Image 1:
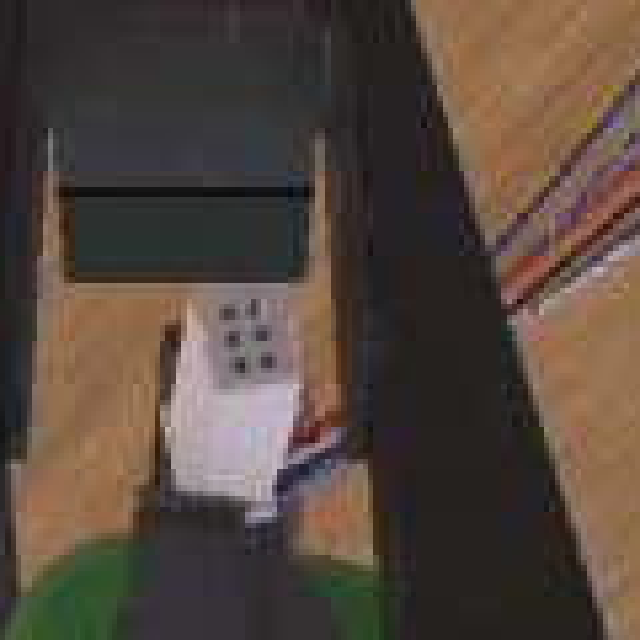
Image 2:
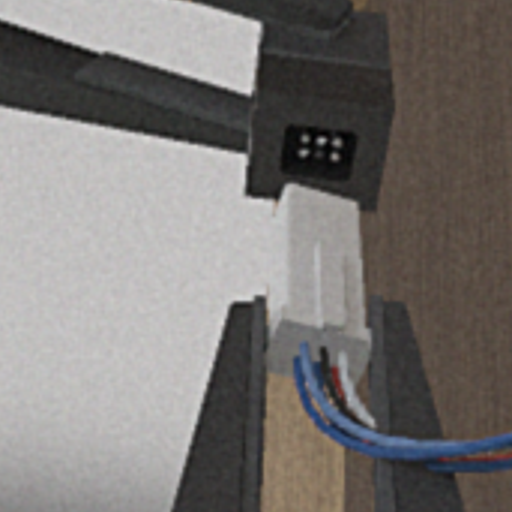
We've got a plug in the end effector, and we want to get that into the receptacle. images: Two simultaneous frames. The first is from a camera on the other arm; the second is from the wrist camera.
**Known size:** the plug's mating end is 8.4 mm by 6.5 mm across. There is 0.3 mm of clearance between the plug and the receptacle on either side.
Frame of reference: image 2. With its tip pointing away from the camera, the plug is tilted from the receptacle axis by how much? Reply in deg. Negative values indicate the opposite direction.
-4
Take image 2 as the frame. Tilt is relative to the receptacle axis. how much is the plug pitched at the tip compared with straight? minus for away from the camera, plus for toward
+4°
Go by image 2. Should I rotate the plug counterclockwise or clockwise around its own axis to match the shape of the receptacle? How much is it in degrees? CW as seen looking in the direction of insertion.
counterclockwise, 12°
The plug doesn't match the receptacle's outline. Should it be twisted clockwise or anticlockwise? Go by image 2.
anticlockwise
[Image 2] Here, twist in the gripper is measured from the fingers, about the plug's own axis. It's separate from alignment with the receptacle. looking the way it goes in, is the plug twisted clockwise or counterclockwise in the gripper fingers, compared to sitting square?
clockwise
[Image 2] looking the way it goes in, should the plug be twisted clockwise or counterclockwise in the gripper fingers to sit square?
counterclockwise
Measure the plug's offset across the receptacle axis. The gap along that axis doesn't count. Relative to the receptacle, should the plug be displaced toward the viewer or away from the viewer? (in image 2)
Away from the viewer
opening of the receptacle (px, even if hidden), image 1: [185, 161]
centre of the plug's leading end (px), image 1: [247, 333]
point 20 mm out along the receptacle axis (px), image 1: [185, 304]
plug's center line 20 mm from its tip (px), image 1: [222, 443]
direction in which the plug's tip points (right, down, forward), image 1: [0.08, -0.53, -0.84]
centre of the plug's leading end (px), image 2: [313, 214]
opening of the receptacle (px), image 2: [318, 153]
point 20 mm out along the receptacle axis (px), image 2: [318, 237]
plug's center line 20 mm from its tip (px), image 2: [316, 329]
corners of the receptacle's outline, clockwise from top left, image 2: [285, 122], [358, 132], [350, 182], [278, 173]
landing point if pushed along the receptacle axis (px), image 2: [314, 121]
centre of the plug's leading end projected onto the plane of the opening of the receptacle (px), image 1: [253, 176]
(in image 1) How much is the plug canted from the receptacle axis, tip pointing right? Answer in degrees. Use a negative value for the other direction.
+4
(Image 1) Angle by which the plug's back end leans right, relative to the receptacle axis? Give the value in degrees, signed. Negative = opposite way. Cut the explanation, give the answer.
-4
